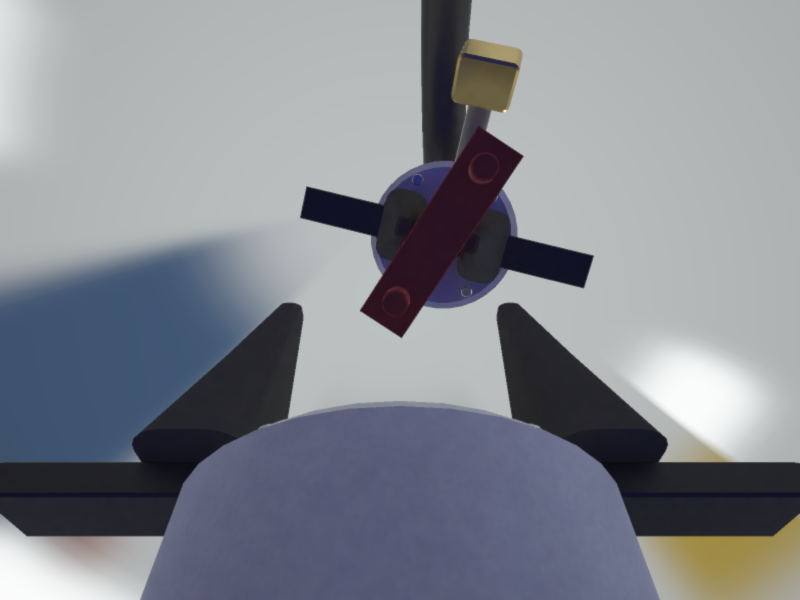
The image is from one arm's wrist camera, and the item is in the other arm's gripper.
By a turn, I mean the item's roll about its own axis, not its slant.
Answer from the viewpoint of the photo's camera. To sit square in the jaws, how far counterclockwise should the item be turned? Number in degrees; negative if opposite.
+19
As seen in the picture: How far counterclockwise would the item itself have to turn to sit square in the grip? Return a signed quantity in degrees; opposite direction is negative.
+19
